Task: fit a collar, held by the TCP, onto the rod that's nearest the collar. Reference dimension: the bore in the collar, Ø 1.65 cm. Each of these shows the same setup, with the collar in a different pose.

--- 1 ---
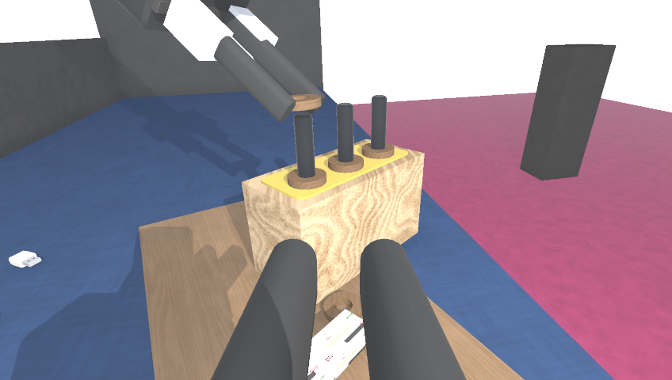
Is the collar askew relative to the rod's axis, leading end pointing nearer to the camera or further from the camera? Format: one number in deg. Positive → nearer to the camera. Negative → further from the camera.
1
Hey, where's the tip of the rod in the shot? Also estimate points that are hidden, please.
(302, 113)
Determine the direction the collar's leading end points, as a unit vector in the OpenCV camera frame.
[0.05, 0.91, 0.42]

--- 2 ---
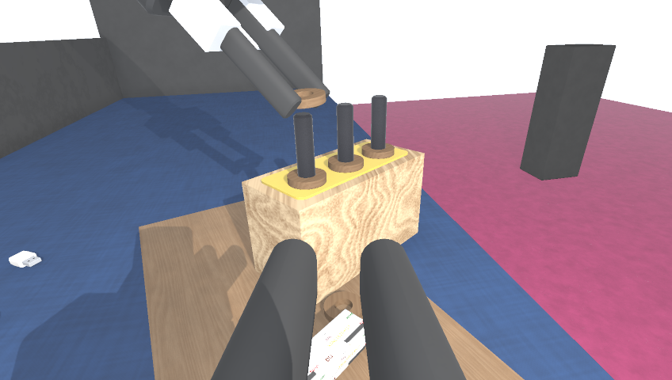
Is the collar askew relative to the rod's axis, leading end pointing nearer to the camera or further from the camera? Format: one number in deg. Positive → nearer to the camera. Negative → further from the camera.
-5
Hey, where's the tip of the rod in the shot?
(302, 113)
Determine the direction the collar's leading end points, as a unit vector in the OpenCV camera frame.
[0.07, 0.86, 0.51]

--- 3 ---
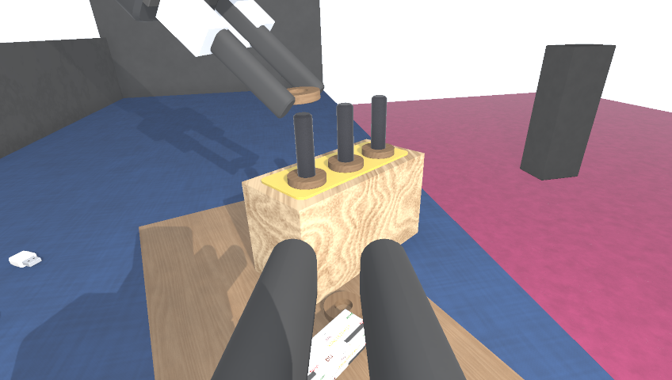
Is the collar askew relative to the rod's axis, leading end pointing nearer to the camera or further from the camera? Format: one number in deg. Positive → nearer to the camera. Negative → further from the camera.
-1
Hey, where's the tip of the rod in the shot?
(302, 113)
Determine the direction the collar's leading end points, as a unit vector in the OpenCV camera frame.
[0.07, 0.89, 0.46]

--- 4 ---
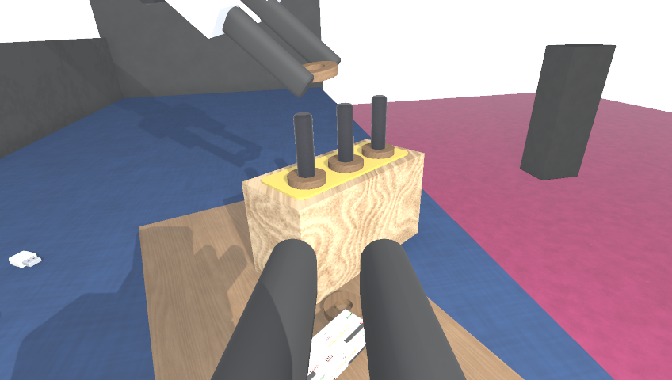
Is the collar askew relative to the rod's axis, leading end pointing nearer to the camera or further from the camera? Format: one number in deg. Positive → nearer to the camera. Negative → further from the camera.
-7
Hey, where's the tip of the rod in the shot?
(302, 113)
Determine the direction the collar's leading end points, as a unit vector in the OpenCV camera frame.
[0.13, 0.83, 0.54]
